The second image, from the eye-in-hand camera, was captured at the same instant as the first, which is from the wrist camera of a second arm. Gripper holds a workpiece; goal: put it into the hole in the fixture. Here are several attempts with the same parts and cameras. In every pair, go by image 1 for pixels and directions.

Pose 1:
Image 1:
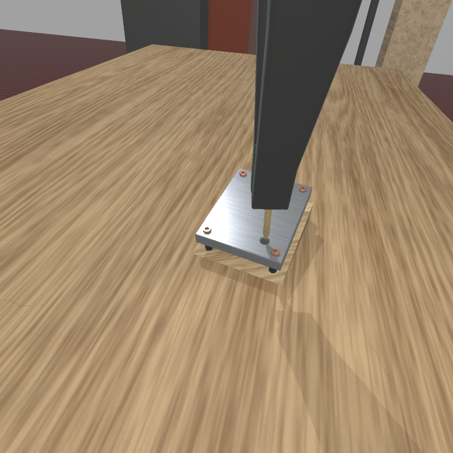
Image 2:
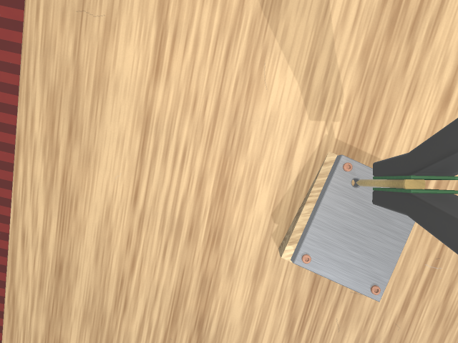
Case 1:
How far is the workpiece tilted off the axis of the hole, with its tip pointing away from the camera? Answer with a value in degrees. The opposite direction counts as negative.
0
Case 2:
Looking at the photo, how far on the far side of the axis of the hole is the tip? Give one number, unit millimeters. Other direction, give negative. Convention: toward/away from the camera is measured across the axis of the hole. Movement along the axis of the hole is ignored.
0
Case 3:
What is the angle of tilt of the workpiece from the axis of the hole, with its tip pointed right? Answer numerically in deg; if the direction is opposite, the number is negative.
0
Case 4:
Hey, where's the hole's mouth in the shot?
(264, 240)

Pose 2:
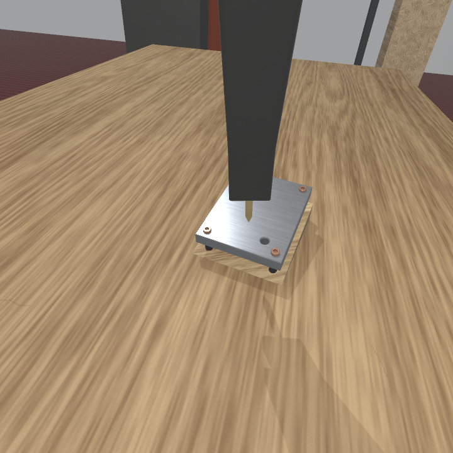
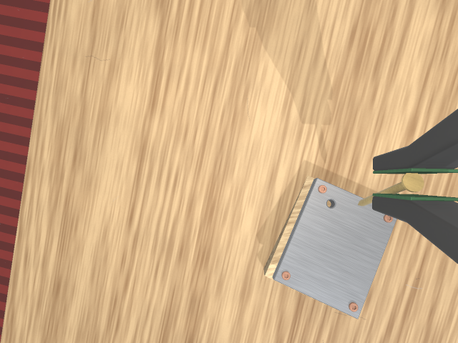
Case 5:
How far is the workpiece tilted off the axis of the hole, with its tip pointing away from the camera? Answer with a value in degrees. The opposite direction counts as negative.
9
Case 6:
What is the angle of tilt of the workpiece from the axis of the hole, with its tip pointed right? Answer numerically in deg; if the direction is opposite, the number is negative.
0
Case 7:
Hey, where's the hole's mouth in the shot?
(264, 240)

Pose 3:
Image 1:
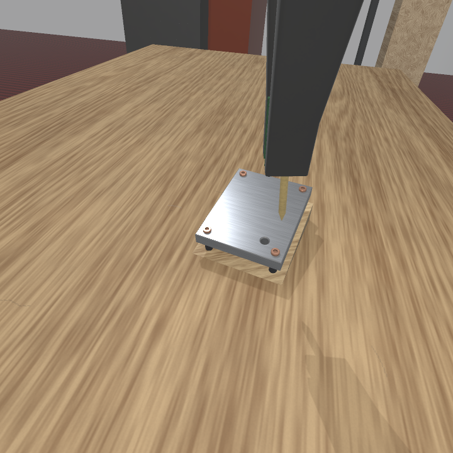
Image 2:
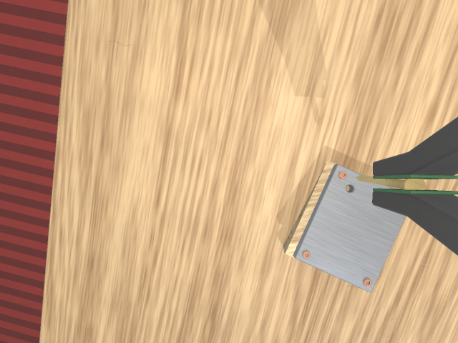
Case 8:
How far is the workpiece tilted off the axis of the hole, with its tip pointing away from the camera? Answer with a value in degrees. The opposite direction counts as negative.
-4
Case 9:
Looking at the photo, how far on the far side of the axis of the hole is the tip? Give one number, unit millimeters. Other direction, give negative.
-6
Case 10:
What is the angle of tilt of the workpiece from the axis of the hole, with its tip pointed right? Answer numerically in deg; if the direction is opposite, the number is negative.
3
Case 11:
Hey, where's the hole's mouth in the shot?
(264, 240)

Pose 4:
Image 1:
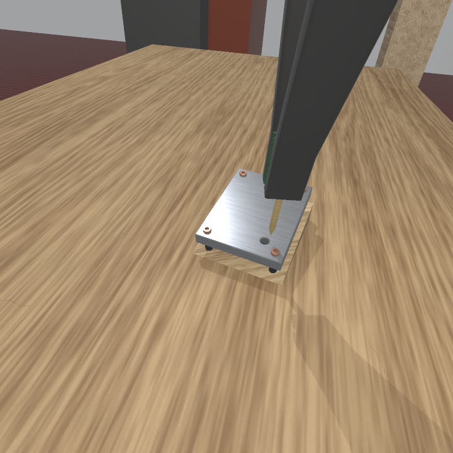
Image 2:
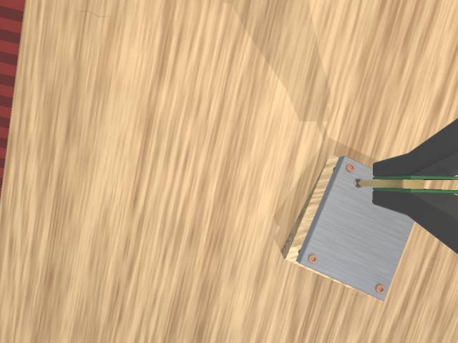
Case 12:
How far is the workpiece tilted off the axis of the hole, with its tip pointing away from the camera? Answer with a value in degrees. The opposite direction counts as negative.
-4
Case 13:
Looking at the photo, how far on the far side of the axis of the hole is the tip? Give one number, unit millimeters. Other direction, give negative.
1
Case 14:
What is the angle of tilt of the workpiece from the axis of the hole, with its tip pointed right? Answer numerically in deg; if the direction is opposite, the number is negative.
-5
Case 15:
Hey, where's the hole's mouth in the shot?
(264, 240)

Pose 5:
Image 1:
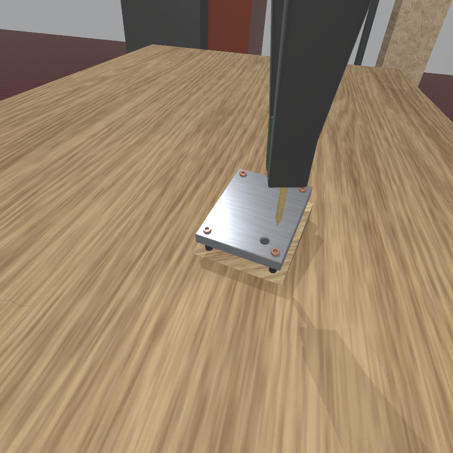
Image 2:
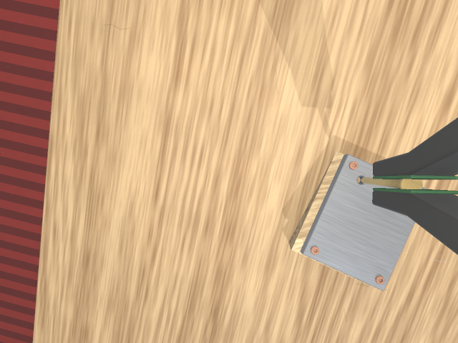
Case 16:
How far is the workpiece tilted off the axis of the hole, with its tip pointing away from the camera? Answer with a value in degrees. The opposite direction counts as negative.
-3
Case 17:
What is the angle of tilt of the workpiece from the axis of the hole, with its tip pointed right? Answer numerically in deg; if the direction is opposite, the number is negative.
-2
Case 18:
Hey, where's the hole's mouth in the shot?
(264, 240)
